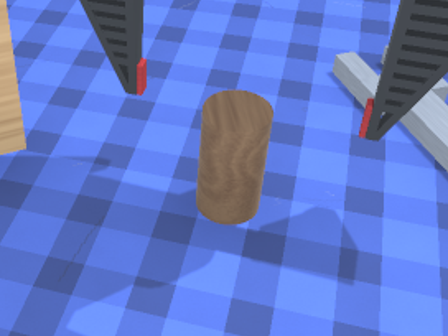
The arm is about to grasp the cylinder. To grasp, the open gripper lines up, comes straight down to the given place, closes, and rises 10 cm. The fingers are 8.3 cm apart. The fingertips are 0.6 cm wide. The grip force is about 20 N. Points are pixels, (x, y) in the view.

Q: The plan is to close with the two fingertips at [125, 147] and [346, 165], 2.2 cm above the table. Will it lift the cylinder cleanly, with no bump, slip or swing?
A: Yes.
